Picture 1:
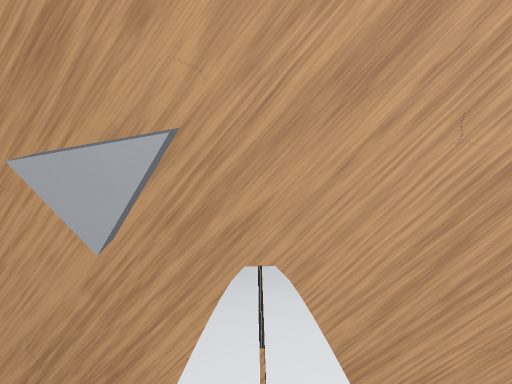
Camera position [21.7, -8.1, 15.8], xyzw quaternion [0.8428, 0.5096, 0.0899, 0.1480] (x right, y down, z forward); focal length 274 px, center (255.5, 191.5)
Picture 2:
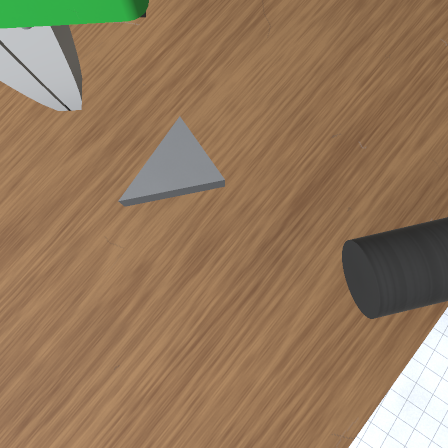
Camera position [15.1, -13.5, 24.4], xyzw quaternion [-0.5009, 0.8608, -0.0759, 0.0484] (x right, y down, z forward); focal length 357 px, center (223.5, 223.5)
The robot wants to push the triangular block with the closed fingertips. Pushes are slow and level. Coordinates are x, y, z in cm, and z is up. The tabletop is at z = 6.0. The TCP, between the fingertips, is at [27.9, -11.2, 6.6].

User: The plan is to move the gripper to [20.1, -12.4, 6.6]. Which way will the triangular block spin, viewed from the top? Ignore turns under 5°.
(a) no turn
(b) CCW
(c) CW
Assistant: b

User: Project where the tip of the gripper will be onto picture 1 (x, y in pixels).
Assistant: [113, 113]

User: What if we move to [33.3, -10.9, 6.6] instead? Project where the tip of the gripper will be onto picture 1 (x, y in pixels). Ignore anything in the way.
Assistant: [319, 361]
